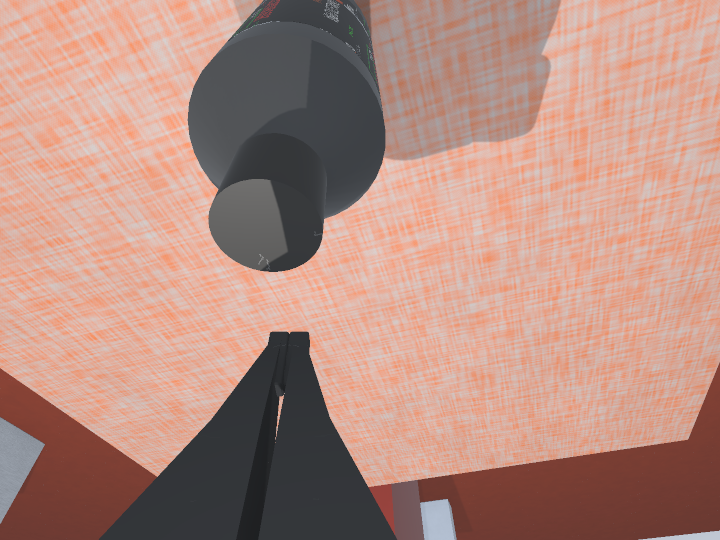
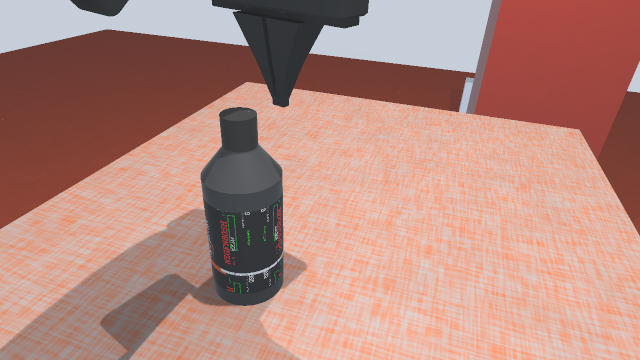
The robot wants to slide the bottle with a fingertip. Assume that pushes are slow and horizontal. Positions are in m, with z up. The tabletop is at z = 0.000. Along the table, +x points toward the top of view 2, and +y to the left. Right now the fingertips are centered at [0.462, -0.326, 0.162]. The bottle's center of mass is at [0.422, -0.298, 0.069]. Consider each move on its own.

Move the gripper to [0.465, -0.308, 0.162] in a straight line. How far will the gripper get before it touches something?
All the way

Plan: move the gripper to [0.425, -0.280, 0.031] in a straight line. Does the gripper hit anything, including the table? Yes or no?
Yes

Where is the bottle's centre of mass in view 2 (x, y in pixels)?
[245, 221]

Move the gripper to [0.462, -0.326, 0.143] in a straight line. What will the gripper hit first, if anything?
Nothing

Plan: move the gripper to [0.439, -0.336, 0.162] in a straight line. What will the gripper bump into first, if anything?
Nothing
